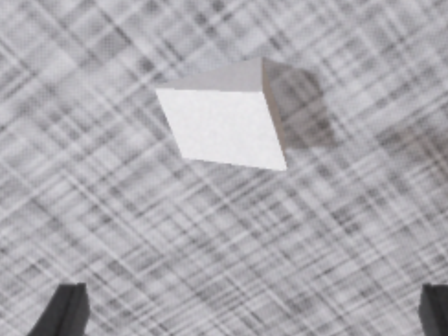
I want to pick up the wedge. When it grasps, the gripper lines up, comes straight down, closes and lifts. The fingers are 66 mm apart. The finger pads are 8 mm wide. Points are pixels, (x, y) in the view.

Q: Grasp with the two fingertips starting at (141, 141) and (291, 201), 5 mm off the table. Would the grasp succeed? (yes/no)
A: no
